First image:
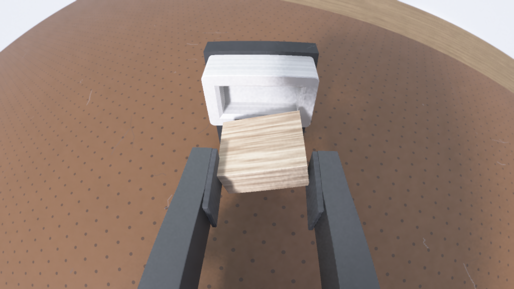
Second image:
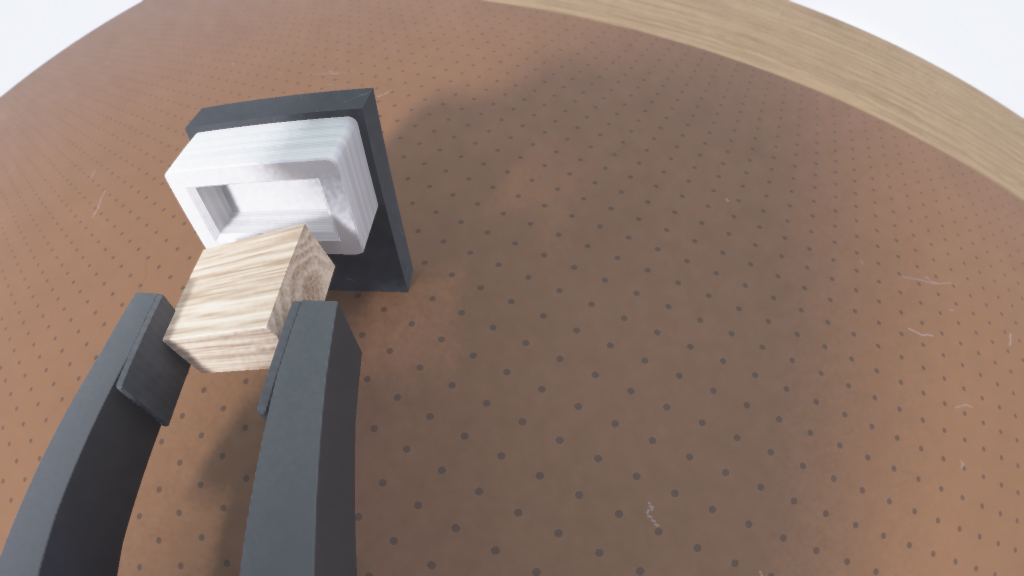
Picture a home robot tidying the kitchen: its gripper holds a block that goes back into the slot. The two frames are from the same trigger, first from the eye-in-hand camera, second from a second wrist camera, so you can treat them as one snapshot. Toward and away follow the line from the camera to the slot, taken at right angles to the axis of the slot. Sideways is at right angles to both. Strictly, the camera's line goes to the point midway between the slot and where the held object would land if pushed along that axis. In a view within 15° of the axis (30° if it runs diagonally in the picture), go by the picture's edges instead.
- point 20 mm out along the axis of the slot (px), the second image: (229, 275)
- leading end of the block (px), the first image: (263, 127)
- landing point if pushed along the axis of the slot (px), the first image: (264, 115)
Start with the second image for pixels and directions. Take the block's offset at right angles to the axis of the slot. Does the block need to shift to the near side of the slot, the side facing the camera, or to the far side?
near
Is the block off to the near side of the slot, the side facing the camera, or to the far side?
far
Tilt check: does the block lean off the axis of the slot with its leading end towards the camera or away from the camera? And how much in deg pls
1 deg away
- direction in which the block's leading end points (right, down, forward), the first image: [0.01, -0.78, 0.62]
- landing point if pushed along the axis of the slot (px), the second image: (276, 233)
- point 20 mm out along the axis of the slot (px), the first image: (258, 137)
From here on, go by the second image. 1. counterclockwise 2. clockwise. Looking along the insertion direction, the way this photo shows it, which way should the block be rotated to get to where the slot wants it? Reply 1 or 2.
2
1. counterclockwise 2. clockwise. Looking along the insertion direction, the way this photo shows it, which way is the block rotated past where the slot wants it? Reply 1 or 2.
1
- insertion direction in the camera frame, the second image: [0.03, -0.78, 0.62]
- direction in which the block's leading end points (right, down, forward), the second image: [0.01, -0.78, 0.62]
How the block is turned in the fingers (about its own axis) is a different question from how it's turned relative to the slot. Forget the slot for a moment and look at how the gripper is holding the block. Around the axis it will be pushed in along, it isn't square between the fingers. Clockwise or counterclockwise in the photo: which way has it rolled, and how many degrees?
counterclockwise, 13 degrees
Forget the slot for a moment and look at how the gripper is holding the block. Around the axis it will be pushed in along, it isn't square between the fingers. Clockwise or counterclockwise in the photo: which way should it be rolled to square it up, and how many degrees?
clockwise, 13 degrees
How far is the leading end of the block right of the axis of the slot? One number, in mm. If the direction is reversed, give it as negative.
+6.1
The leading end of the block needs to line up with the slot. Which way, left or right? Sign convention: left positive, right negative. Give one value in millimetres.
+6.1
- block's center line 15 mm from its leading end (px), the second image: (246, 306)
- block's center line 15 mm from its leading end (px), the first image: (264, 154)
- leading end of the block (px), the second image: (266, 256)
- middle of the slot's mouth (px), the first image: (260, 103)
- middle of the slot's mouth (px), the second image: (260, 213)
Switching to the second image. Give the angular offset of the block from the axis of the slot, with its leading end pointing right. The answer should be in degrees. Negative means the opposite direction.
-1
